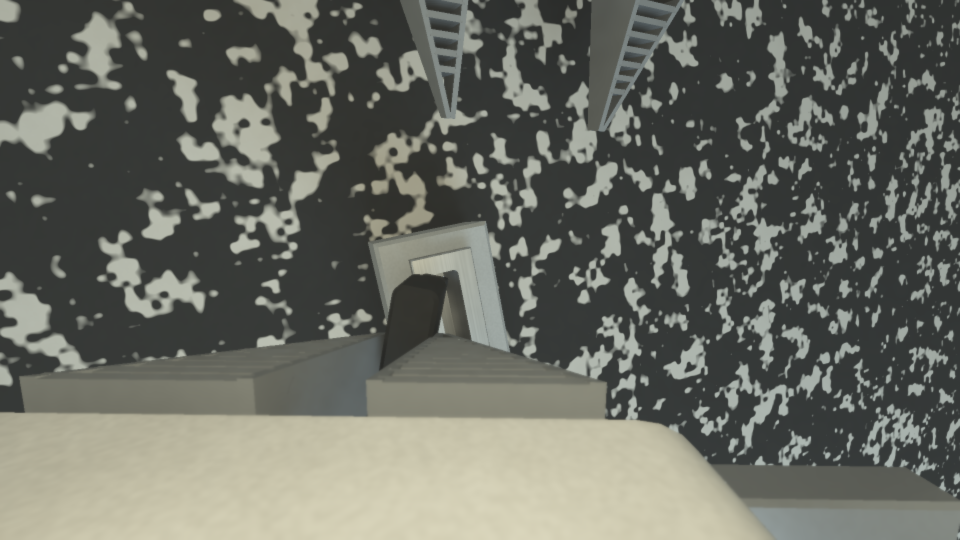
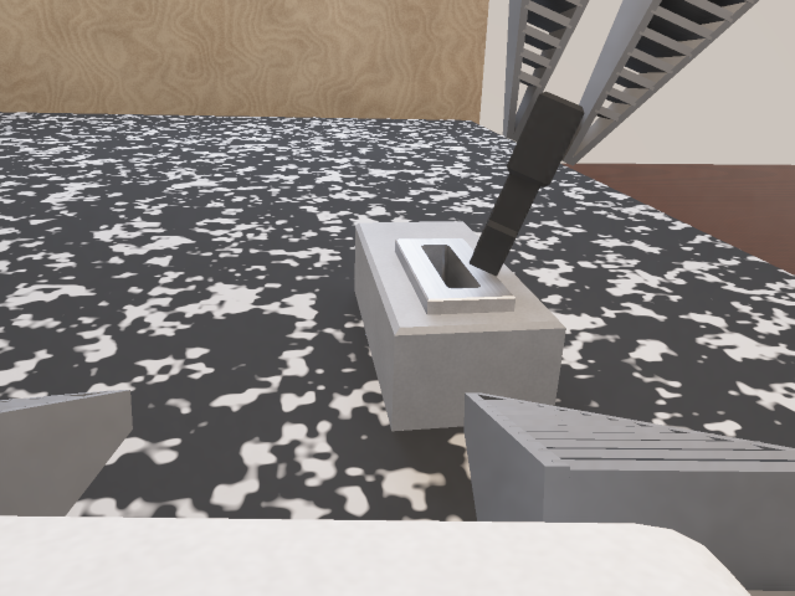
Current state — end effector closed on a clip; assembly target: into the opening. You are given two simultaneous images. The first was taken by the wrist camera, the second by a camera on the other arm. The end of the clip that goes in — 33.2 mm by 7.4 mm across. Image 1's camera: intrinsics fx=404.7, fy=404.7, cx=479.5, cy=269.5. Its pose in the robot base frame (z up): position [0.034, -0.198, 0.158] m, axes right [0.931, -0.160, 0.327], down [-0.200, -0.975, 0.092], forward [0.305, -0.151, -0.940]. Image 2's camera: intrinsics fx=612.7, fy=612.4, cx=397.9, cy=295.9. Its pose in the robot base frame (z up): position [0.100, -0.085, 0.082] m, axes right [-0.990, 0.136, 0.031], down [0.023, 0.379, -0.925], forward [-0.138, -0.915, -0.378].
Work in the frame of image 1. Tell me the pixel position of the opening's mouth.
x=455, y=321
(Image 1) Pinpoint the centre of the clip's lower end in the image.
x=428, y=320
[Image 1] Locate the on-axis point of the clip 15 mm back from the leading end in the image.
x=421, y=334
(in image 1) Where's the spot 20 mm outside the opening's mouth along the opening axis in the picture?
x=474, y=336
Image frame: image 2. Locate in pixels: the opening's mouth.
x=448, y=264
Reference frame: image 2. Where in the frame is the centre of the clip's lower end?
x=486, y=257
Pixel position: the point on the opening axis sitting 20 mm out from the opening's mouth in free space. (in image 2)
x=453, y=188
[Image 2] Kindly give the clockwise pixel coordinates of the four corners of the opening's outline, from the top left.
x=419, y=244, x=448, y=244, x=482, y=287, x=447, y=288
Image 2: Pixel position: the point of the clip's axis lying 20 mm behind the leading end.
x=520, y=185
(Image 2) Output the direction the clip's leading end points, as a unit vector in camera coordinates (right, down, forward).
[-0.37, 0.87, 0.32]
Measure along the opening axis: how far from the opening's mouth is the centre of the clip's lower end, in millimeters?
3 mm
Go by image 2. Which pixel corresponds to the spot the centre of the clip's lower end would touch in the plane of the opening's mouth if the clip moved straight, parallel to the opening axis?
x=485, y=267
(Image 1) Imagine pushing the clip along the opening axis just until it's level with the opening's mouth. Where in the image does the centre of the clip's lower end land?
x=427, y=318
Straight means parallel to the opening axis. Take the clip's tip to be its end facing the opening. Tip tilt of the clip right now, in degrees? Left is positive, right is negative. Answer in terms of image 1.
-20.1°
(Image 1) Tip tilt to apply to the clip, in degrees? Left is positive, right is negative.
+20.1°
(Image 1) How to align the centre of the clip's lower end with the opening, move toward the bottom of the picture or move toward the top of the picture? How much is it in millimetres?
2 mm down
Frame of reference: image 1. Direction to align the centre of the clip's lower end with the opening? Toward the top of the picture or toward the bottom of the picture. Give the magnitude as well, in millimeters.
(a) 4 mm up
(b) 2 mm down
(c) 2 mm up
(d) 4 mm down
b
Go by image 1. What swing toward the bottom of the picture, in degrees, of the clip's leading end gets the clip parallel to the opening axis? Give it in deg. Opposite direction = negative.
2.4
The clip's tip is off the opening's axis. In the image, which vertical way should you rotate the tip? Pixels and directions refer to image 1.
Down
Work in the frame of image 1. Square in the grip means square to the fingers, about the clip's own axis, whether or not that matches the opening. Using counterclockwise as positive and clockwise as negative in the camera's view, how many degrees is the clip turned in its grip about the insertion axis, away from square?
-10.9°
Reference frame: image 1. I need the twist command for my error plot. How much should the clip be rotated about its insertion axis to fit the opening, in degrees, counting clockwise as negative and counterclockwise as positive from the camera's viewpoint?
22.0°
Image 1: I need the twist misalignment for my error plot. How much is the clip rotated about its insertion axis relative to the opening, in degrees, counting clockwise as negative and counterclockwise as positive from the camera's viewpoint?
-22.0°
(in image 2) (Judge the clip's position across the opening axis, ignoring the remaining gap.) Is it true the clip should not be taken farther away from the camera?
No
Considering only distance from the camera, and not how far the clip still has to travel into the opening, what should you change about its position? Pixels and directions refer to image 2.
Move it farther from the camera
